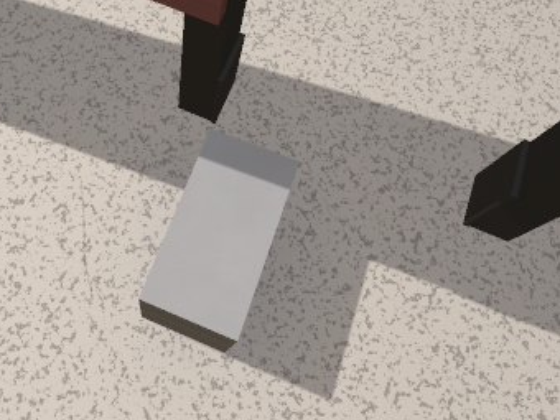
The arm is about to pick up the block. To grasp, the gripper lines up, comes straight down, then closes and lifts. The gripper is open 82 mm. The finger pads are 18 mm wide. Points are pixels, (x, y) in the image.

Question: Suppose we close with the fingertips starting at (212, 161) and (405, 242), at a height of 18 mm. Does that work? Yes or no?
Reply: No
